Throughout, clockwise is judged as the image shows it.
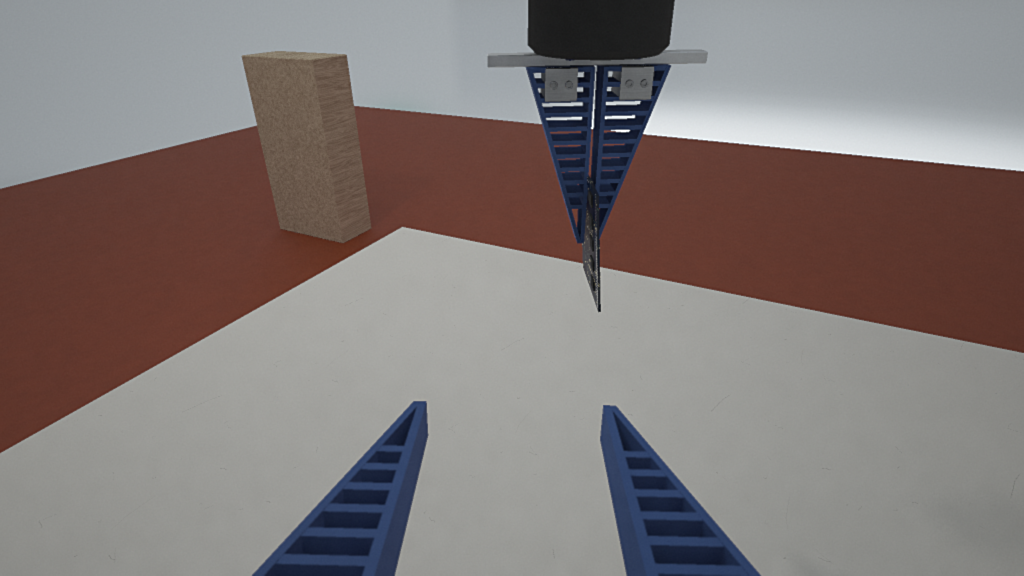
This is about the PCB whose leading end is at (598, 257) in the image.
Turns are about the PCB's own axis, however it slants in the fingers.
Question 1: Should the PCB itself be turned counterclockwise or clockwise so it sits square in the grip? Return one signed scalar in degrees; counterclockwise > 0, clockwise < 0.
-5
